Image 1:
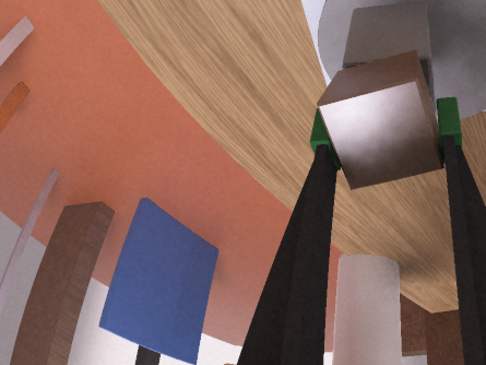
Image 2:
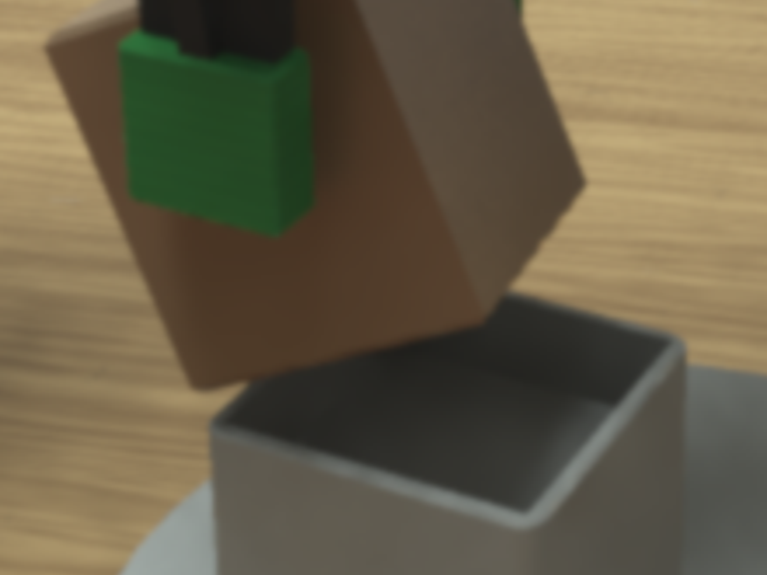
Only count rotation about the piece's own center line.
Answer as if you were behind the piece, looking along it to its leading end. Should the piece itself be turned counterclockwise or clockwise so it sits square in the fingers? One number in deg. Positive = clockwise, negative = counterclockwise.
10

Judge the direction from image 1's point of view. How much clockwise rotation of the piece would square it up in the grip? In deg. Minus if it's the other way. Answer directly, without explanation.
10

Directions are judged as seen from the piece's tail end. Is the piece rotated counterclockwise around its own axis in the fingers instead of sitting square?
Yes

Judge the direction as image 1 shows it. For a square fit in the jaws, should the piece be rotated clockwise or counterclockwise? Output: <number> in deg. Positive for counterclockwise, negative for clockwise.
-10
